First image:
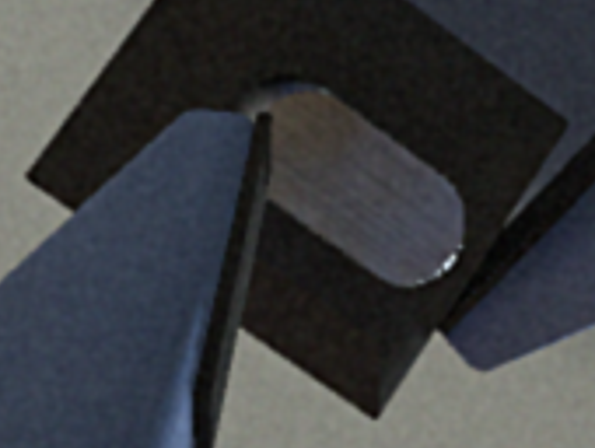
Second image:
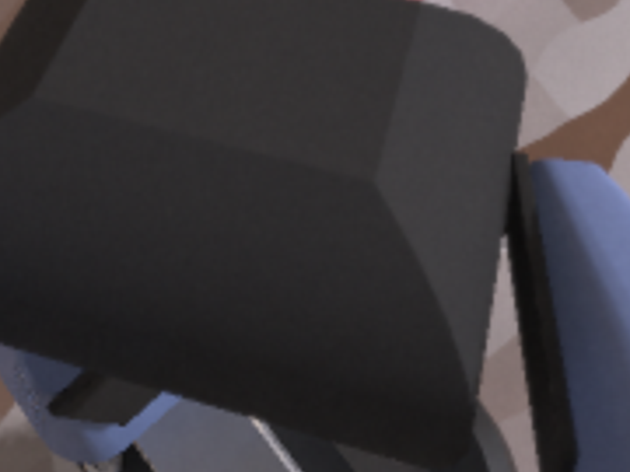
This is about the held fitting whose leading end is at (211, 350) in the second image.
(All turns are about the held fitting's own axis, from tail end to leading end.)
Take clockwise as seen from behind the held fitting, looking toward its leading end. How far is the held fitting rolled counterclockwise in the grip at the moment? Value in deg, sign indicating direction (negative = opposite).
-12
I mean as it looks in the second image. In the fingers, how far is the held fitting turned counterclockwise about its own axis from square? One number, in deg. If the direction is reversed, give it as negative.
-12
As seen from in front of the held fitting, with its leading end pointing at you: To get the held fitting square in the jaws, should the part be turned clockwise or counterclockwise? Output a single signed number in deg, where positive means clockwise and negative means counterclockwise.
12
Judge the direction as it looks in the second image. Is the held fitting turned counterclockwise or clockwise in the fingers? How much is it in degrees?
12 deg clockwise
